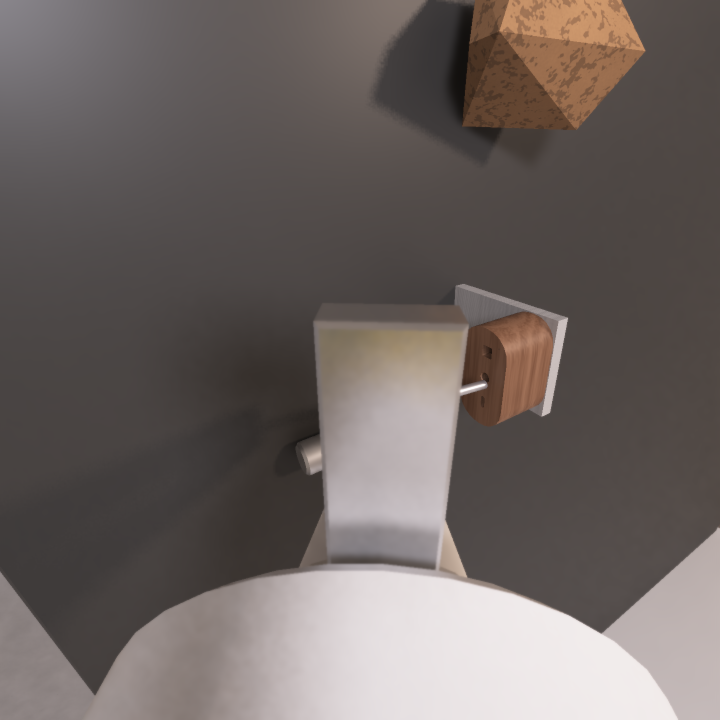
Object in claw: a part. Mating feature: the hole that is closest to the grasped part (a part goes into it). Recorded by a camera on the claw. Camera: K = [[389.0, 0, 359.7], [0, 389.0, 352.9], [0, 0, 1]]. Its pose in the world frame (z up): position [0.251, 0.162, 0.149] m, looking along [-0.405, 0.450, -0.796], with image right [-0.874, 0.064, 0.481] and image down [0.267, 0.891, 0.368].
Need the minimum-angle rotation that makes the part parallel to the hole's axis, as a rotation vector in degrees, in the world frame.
[0, -3, 4]

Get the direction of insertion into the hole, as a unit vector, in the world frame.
[-1.00, 0.00, 0.00]

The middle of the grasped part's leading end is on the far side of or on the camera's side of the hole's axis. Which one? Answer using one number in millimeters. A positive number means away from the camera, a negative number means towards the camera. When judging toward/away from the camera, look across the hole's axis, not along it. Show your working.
Leading end at (484, 384), hole at (484, 377)
Gap along the axis ≈ 2.6 mm
Pushed straight in, it lands at (489, 382)
Its miss has a component of 2.6 px towards the camera
Scale that way ≈ 1.61 px/mm
Offset = 2.6 / 1.61 = 1.6 mm
Answer: -1.6

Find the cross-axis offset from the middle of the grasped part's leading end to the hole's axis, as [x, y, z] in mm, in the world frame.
[0.0, -0.7, -2.8]

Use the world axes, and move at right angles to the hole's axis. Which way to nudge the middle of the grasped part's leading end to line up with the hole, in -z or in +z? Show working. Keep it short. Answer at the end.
Move down in the image ≈ -2.4 mm, along [0.00, 0.76, 0.66]
Move away from the camera ≈ 1.6 mm, along [0.00, 0.66, -0.76]
z: -2.4 × 0.66 + 1.6 × -0.76 = -2.8 mm
Answer: -z

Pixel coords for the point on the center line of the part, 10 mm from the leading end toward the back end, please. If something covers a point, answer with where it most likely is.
(465, 389)

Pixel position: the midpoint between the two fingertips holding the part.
(384, 408)

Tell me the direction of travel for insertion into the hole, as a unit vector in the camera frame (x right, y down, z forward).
[0.87, -0.27, 0.40]

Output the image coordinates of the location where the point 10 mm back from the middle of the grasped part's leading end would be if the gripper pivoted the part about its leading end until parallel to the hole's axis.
(465, 391)
